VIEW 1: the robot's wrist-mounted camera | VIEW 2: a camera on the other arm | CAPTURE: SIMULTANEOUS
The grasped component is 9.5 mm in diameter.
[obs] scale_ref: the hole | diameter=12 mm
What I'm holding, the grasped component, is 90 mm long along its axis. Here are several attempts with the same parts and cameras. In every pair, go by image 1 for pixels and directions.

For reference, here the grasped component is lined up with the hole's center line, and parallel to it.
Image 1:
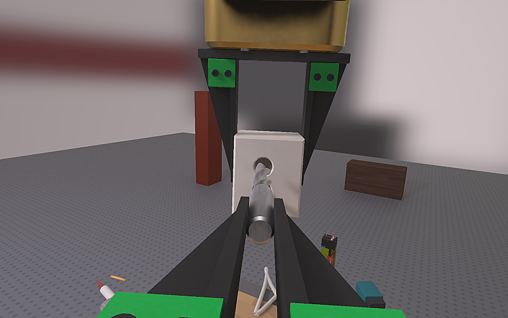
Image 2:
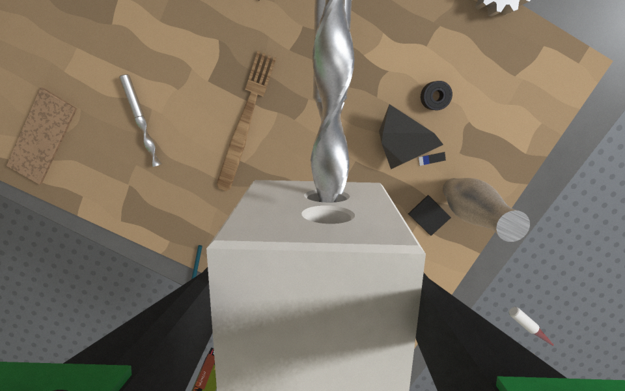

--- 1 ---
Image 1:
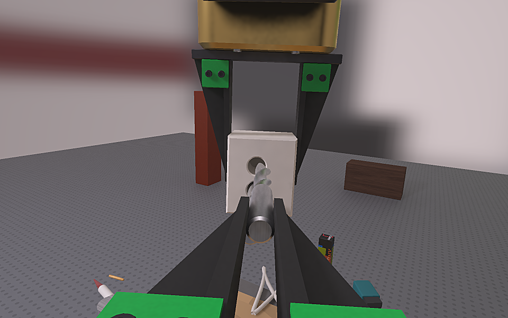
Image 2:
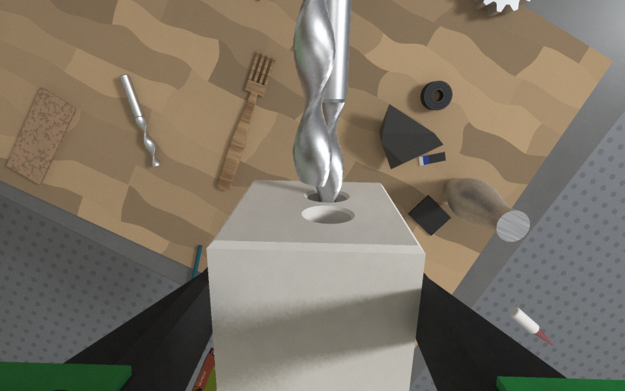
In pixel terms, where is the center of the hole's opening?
(256, 166)
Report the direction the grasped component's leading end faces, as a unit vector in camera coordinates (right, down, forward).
[0.04, -0.19, 0.98]
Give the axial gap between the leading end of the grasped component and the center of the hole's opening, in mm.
8 mm
